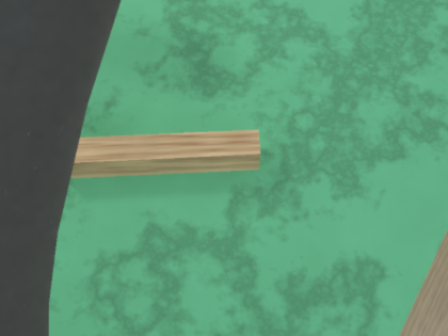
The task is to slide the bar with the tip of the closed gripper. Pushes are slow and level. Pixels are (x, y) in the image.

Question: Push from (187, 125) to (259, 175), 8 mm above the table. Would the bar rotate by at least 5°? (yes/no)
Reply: yes
